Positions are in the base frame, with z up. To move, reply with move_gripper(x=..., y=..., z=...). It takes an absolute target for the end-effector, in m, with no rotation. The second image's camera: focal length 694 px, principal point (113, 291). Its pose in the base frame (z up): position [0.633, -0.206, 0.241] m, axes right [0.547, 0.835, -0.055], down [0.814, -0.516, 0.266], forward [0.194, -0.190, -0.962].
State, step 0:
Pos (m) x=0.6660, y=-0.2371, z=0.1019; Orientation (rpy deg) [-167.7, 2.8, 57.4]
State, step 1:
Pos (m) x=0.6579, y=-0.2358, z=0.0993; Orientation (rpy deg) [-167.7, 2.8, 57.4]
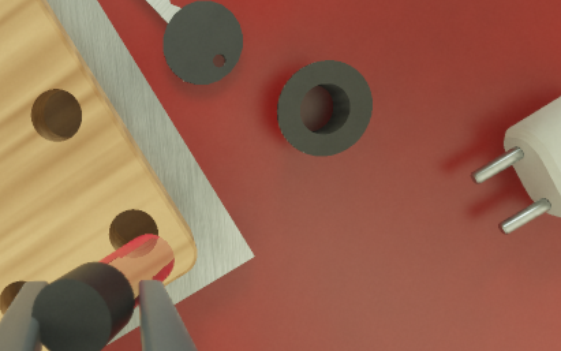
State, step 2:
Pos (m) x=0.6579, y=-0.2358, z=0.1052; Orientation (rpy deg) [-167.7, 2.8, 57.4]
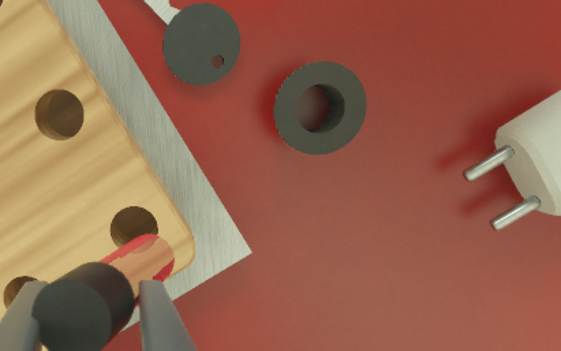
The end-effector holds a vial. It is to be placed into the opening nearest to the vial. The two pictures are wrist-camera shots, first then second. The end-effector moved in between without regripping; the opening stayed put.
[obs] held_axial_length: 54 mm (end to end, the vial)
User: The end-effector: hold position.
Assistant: move_gripper(x=0.6579, y=-0.2358, z=0.1052)

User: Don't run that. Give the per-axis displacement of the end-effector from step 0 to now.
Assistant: x=-0.0081, y=0.0013, z=0.0033
